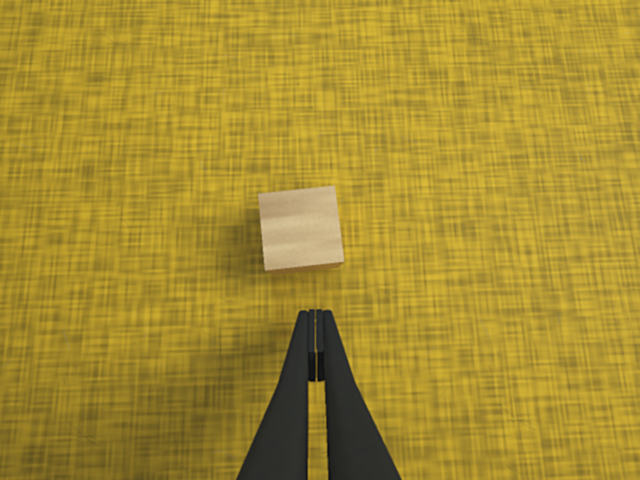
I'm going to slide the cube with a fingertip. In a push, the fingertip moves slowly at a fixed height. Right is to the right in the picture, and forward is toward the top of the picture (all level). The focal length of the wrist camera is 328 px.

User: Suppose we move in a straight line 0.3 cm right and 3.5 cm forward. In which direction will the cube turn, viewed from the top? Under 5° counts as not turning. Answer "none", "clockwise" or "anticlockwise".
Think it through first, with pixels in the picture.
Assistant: The push goes from (315, 323) to (322, 231).
In the picture, it goes mostly up.
The center of mass is at (302, 234).
The push's line passes right of the center of mass.
Pushing up, right of the center of mass, turns it counterclockwise.
Answer: anticlockwise

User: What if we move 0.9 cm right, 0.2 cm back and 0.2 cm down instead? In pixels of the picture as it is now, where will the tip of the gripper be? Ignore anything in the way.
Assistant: (338, 327)
